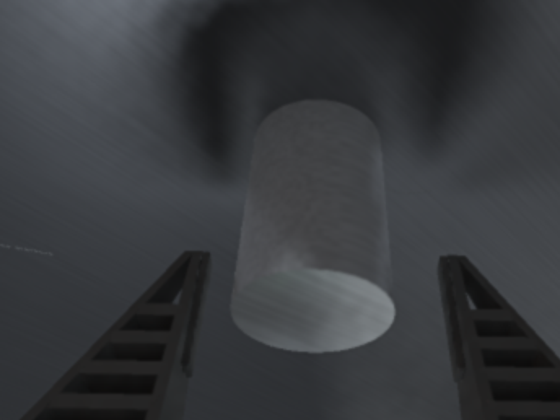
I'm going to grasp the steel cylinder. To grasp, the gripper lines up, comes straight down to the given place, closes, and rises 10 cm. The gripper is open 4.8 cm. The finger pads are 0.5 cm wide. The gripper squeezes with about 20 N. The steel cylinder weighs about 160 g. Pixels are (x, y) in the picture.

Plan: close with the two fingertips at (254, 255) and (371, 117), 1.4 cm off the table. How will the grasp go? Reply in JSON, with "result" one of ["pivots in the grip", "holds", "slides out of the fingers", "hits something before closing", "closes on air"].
{"result": "holds"}
